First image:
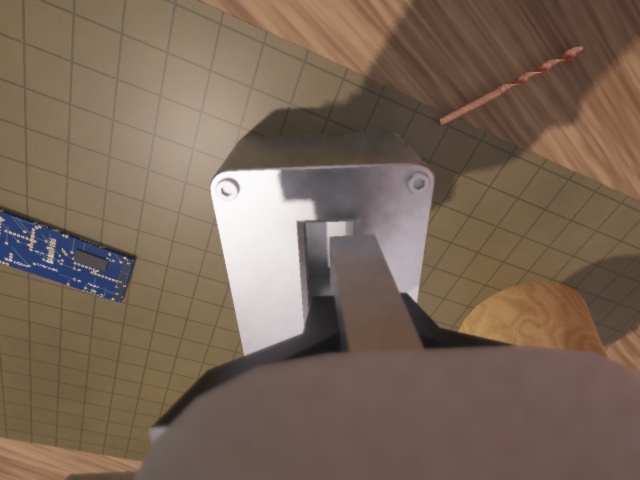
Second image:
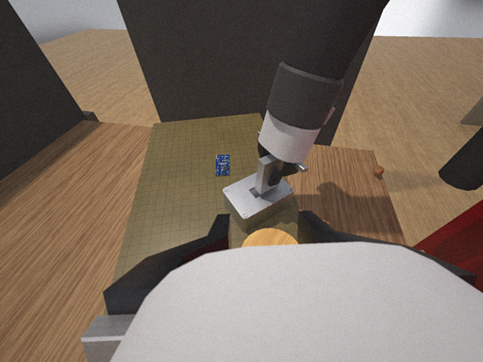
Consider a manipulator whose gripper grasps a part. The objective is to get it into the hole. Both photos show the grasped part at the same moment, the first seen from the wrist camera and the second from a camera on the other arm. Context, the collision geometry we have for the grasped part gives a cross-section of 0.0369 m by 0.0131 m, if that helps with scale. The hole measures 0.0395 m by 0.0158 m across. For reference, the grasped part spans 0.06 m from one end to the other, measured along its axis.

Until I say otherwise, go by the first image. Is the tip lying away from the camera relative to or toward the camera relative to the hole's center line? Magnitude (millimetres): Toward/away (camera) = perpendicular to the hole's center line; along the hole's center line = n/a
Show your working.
The first image: tip at (351, 286), hole at (329, 276)
The second image: tip at (267, 186), hole at (263, 188)
Let g be the gap along the axis, d the offset away from the first image's camera, and s the offset to the right in the first image
s ≈ 6.6 mm
In the first image it looks 3.6 mm out along the axis: 0.59 g + 0.8 d - 0.04 s = 3.6
In the second image it looks 2.6 mm out along the axis: 0.64 g - 0.55 d - 0.53 s = 2.6
Solving: g = 8.4 mm, d = -1.3 mm
So: toward, 1.3 mm

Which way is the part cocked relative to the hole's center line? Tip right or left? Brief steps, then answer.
Tip at (351, 286)
20 mm back along its center line: (361, 331)
If it were straight, that would be at (358, 333)
The difference has a component of 2.7 px right
At about 3.79 px/mm, that's 2.7 / 3.79 = 0.7 mm
Its rear end leans asin(0.7 / 20) = 2° that way, so its tip points left
So: left

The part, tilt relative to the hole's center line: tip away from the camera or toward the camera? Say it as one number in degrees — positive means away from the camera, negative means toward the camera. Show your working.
Tip at (351, 286)
20 mm back along its center line: (361, 331)
If it were straight, that would be at (358, 333)
The difference has a component of 1.6 px toward the camera
At about 2.74 px/mm, that's 1.6 / 2.74 = 0.6 mm
Its rear end leans asin(0.6 / 20) = 2° that way, so its tip points away from the camera
So: 2
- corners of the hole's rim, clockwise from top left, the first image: (303, 226), (353, 224), (351, 319), (308, 321)
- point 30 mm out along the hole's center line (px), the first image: (335, 344)
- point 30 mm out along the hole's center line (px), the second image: (264, 174)
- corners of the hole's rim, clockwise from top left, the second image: (250, 190), (270, 179), (276, 186), (256, 196)
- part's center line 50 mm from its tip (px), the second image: (271, 162)
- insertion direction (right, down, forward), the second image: [0.02, 0.67, 0.74]
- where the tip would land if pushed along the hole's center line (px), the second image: (267, 190)
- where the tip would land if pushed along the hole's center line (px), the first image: (348, 271)
